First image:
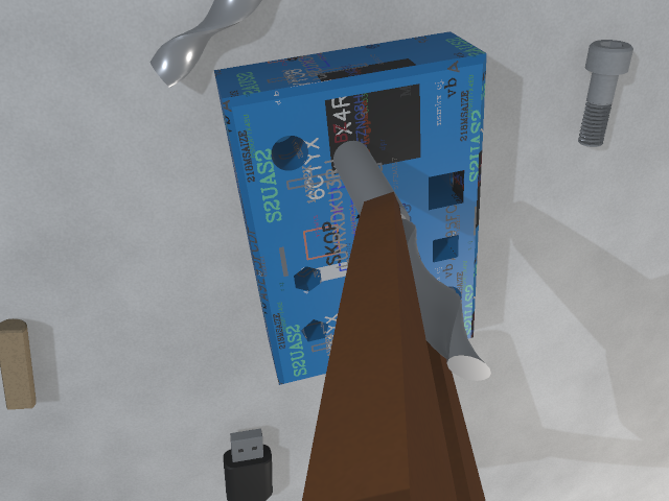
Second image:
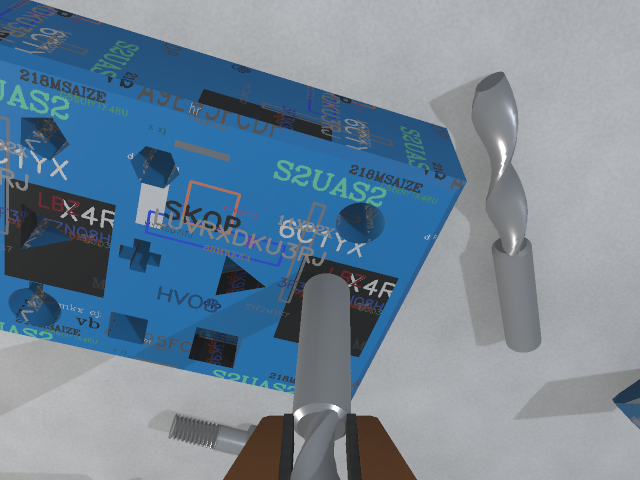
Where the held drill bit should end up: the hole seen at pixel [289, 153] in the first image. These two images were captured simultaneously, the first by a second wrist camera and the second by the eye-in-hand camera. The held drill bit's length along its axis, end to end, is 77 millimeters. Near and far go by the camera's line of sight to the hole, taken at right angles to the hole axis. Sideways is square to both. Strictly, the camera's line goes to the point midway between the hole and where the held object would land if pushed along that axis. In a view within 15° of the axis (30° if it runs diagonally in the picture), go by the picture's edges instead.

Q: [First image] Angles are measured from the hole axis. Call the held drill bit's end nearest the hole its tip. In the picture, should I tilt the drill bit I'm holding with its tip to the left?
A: Yes
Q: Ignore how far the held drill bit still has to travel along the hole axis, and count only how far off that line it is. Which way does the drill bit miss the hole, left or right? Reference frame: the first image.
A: right
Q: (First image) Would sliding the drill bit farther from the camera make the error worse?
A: Yes
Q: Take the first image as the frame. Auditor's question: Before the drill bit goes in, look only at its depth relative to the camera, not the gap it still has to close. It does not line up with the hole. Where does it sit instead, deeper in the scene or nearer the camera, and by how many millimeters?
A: Deeper in the scene, 7.1 mm
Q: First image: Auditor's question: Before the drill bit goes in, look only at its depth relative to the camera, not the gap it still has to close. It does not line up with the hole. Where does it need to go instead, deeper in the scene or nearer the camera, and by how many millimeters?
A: Nearer the camera, 7.1 mm
